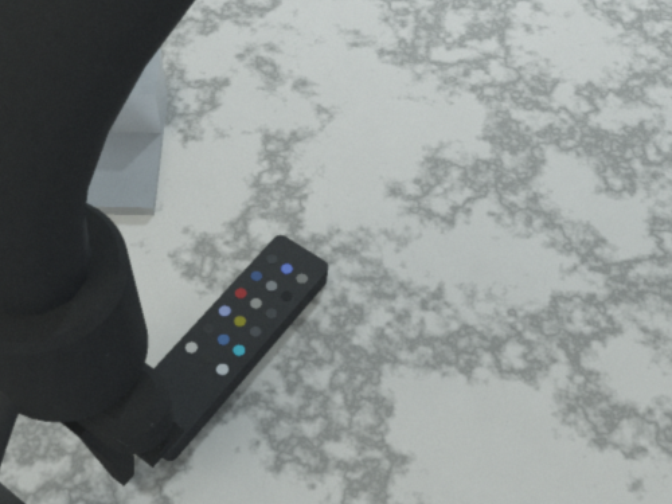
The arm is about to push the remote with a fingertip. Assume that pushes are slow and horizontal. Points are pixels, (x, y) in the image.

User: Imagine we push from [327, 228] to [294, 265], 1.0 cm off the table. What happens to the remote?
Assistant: It slides along with almost no turn.
